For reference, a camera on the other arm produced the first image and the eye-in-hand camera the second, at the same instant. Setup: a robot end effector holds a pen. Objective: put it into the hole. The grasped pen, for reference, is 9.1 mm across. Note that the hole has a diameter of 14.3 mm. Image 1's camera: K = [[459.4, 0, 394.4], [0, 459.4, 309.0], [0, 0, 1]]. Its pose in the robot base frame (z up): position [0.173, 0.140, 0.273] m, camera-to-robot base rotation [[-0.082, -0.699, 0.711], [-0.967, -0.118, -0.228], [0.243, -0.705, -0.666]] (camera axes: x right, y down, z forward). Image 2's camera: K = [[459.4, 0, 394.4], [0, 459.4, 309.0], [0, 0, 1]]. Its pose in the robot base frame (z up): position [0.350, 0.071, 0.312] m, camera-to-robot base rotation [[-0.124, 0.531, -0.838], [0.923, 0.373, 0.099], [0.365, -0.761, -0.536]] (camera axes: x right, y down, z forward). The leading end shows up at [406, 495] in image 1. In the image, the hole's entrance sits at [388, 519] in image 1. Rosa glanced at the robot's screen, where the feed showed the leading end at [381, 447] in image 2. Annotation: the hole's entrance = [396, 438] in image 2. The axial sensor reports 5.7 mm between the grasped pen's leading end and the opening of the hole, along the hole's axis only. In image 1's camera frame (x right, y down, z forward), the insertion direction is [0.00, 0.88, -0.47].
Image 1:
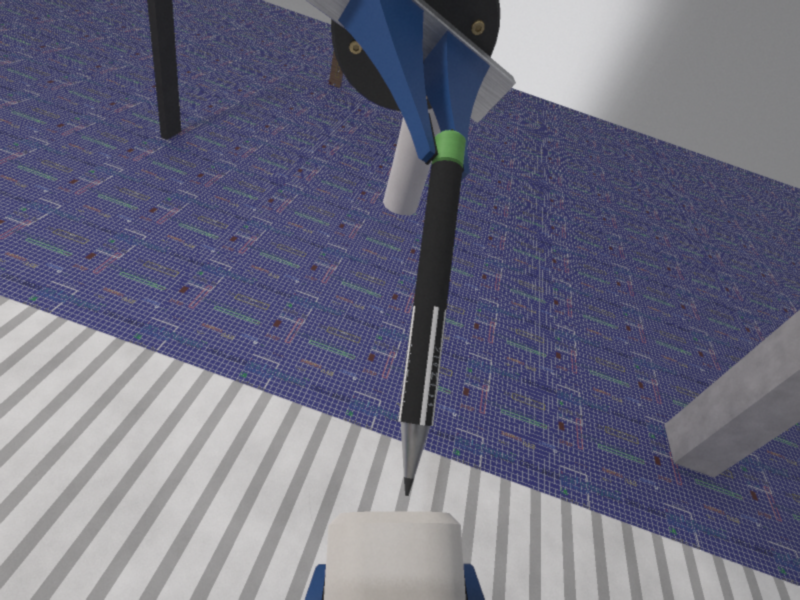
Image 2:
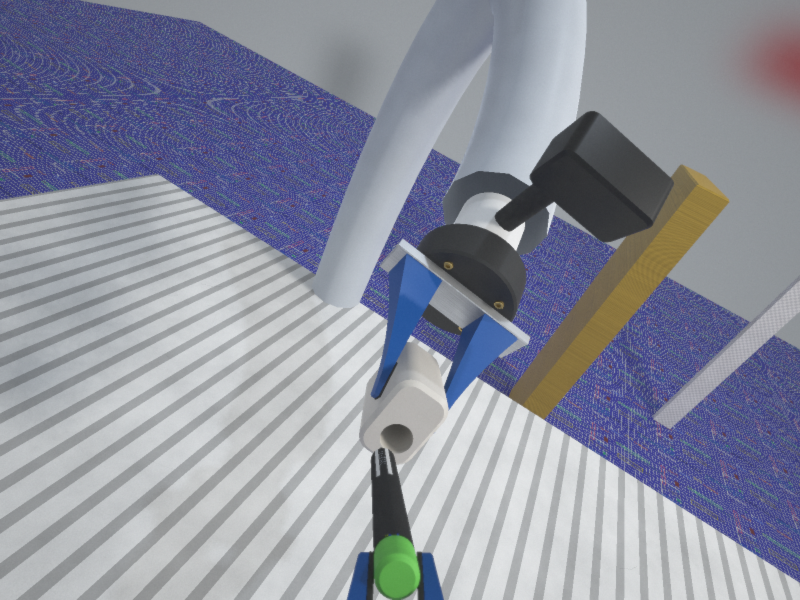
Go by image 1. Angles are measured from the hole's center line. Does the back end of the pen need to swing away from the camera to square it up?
Yes

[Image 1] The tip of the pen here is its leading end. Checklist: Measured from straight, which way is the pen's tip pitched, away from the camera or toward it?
The tip is pitched 17° away from the camera.

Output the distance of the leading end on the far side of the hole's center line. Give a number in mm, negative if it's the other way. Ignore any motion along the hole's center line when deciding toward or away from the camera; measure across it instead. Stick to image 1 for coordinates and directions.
4.5

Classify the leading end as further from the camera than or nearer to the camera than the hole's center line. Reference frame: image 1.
Further

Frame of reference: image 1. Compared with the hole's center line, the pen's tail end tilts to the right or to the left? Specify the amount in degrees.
8° right

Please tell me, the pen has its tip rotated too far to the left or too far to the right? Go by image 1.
Too far to the left.

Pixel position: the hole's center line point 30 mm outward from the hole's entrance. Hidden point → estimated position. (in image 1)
[389, 396]

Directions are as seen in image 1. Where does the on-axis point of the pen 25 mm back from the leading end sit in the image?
[419, 395]

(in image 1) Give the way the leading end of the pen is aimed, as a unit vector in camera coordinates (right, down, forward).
[-0.13, 0.97, -0.19]

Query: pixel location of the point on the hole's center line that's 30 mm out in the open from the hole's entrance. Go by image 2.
[396, 483]

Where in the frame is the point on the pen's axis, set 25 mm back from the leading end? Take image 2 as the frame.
[383, 466]

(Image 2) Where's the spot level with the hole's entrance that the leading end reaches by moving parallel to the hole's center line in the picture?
[381, 440]

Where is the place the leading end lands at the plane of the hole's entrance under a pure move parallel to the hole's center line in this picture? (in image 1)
[407, 520]

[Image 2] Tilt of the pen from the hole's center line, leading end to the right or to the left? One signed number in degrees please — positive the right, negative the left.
-3

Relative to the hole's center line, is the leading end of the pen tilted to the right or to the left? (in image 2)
Left
